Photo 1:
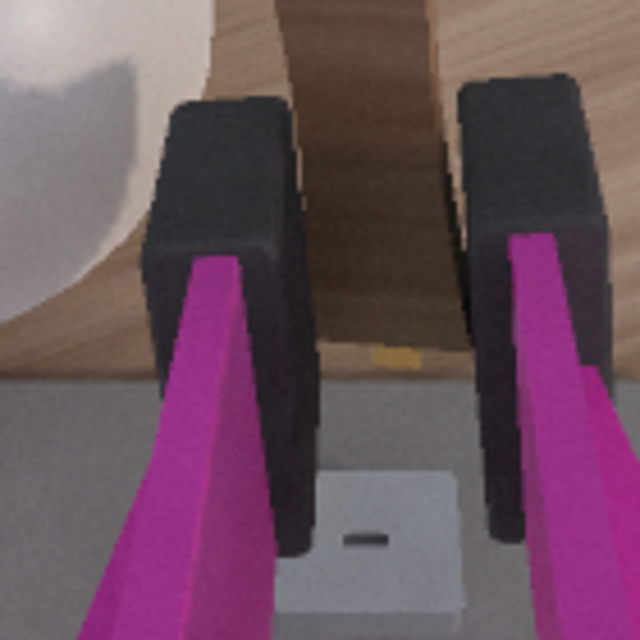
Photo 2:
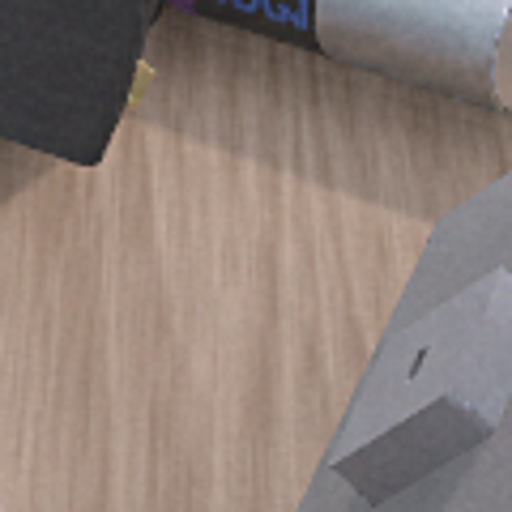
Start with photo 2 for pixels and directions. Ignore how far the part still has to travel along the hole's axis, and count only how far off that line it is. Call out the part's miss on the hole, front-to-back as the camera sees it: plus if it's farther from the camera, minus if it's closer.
+0.9 mm

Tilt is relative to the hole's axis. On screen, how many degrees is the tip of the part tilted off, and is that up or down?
8°, up
